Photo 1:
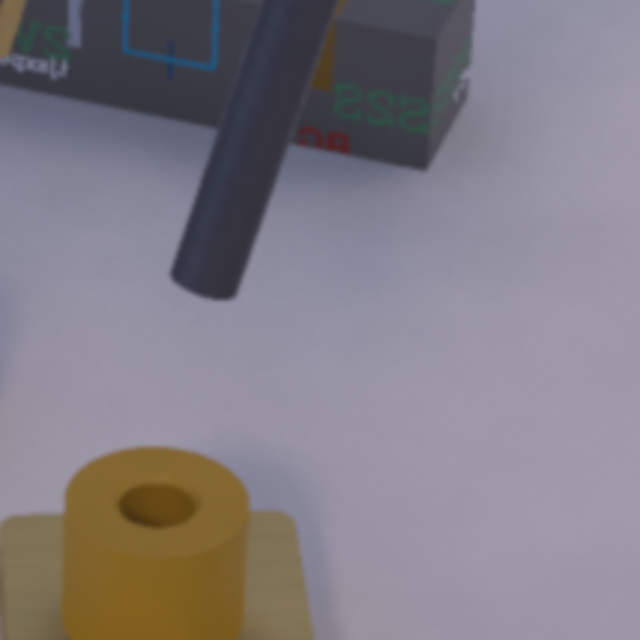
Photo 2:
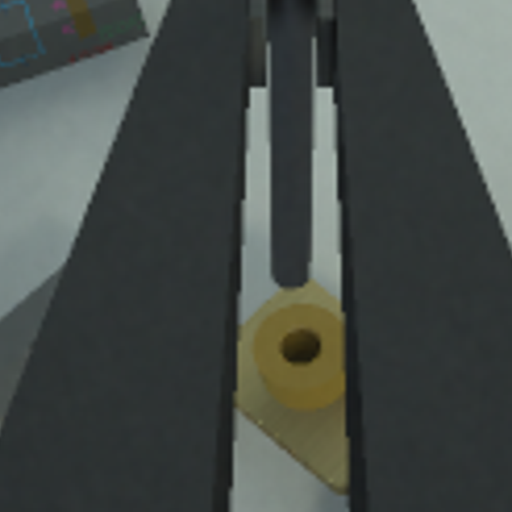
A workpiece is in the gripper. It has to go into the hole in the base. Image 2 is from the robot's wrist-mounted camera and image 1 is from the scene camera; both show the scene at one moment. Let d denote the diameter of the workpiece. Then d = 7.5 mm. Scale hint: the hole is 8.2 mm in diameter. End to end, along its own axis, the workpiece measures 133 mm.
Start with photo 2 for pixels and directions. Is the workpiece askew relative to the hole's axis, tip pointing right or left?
left
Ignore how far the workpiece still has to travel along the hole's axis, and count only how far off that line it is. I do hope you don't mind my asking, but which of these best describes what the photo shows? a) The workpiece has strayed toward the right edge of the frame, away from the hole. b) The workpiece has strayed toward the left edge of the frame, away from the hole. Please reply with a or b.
a
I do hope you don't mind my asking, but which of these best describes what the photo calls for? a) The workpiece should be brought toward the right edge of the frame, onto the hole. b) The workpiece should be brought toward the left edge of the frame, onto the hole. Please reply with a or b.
b
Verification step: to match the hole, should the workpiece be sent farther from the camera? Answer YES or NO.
NO
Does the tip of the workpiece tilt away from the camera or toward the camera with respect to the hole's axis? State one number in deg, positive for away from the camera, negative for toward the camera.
-15
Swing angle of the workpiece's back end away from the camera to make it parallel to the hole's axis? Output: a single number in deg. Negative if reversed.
-15
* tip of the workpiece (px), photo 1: (203, 283)
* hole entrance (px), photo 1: (157, 501)
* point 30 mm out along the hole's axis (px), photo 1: (166, 268)
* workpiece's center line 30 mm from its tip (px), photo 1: (291, 28)
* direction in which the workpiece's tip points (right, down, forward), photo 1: [-0.29, 0.88, 0.38]
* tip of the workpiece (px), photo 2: (291, 274)
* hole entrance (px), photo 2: (300, 345)
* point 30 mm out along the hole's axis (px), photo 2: (285, 292)
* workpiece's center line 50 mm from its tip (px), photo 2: (291, 77)
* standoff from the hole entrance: 25.9 mm
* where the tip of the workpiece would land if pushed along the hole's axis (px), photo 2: (303, 322)
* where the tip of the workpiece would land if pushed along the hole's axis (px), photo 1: (194, 481)
